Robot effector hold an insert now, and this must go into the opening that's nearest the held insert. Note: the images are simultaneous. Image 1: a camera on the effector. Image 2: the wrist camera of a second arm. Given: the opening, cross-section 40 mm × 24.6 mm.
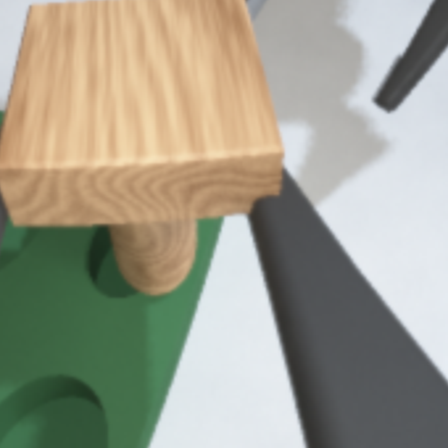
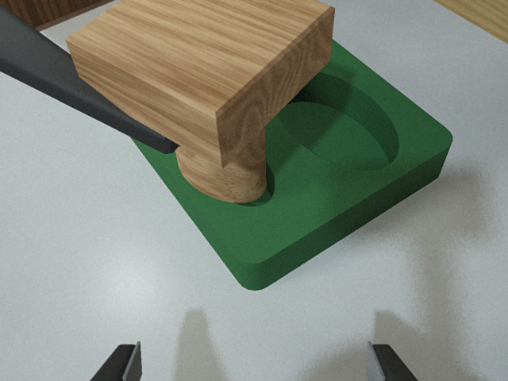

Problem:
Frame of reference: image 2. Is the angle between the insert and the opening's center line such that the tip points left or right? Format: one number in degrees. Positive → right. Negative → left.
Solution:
0
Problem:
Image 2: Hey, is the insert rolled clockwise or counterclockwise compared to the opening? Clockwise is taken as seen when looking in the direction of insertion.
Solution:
counterclockwise
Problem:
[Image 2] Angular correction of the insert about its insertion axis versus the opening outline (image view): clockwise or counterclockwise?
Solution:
clockwise
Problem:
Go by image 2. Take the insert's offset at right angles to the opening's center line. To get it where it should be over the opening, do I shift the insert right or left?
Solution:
right
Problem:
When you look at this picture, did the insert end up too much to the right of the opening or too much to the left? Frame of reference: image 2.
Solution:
left
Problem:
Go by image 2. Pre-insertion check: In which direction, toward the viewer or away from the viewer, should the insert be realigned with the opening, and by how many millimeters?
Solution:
Away from the viewer, 3.7 mm
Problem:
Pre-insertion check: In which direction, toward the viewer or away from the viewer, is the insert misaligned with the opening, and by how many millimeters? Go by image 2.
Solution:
Toward the viewer, 3.7 mm
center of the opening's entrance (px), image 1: (132, 240)
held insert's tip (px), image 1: (154, 237)
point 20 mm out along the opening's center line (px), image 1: (125, 202)
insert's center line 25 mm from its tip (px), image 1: (149, 187)
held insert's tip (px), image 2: (221, 171)
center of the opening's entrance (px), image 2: (236, 168)
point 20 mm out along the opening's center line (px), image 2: (233, 134)
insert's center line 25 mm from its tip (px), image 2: (215, 126)
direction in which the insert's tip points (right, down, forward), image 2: [0.03, 0.60, 0.80]
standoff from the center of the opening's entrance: 3.9 mm
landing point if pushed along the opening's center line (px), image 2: (222, 177)
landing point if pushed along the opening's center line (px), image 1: (155, 244)
